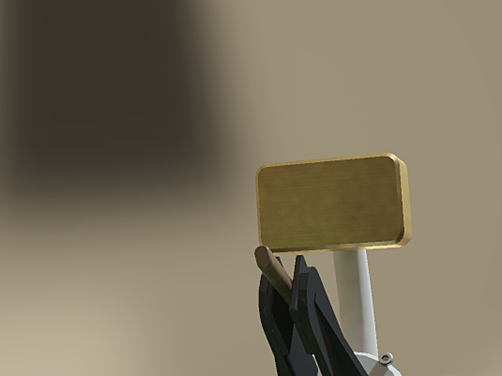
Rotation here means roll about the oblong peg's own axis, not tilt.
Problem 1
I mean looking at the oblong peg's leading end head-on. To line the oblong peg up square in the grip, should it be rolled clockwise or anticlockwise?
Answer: Clockwise
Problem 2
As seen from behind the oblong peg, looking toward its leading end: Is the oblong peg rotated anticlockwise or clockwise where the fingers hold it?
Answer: Clockwise
